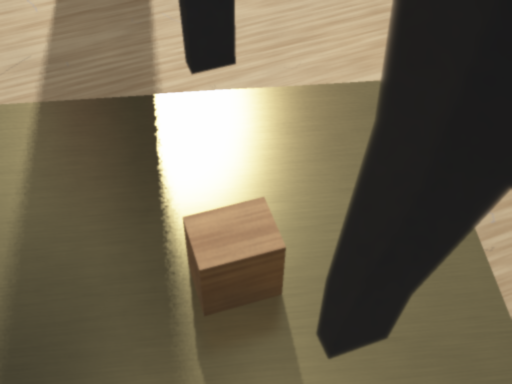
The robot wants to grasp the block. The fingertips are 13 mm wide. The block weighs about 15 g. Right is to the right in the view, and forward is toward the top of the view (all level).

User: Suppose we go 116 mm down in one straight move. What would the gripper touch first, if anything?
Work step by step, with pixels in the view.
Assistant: Path of the gripper's tip: (269, 176) to (260, 380)
Height above the table: 108 mm to -8 mm
After 76 mm, a finger hits the block at (205, 237).
Answer: The block
